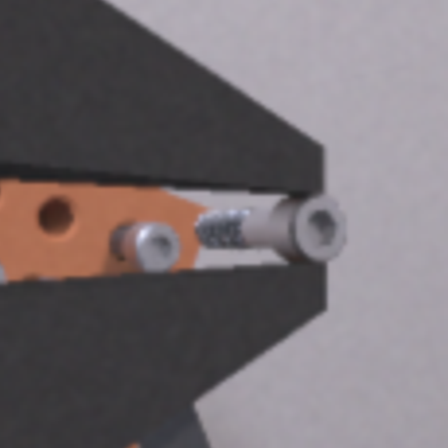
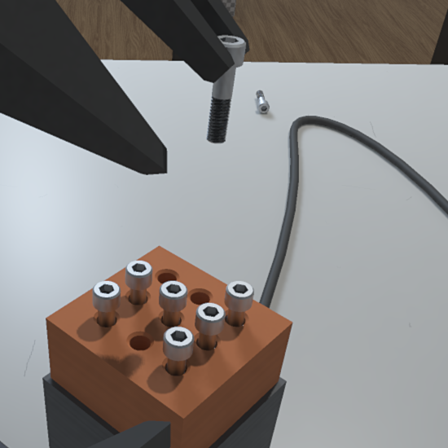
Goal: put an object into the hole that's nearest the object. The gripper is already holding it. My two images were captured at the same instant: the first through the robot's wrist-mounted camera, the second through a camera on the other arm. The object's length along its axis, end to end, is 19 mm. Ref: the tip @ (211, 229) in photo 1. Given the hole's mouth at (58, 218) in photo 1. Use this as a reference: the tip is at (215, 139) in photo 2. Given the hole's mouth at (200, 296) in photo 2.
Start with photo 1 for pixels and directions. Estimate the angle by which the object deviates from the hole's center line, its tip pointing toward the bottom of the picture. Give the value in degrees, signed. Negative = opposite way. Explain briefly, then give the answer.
Tip at (211, 229)
10 mm back along its center line: (264, 229)
If it were straight, that would be at (265, 236)
The difference has a component of 7.6 px toward the top of the picture
At about 10.76 px/mm, that's 7.6 / 10.76 = 0.7 mm
Its tail end leans asin(0.7 / 10) = 4° that way, so its tip points toward the bottom of the picture
Answer: +4
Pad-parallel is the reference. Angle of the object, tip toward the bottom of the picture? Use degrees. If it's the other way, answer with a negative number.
0
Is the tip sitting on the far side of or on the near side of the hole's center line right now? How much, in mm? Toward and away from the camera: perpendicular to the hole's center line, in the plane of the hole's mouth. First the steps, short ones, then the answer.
Photo 1: tip at (211, 229), hole at (58, 218)
Photo 2: tip at (215, 139), hole at (200, 296)
Let g be the gap along the axis, d the offset away from photo 1's camera, and s the offset downward in photo 1
s ≈ -1.0 mm
In photo 1 it looks 15.1 mm out along the axis: 0.4 g + 0.92 d + 0.01 s = 15.1
In photo 2 it looks 31.1 mm out along the axis: 0.76 g - 0.26 d - 0.6 s = 31.1
Solving: g = 39.8 mm, d = -0.9 mm
Answer: Near side, 0.9 mm
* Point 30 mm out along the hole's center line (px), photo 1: (171, 234)
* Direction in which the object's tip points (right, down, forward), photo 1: [-0.53, 0.01, 0.85]
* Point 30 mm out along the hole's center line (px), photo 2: (212, 186)
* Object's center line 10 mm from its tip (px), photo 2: (222, 90)
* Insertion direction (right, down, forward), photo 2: [-0.03, 0.76, 0.65]
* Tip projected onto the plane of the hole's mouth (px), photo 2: (198, 292)
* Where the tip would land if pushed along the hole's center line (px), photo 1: (51, 209)
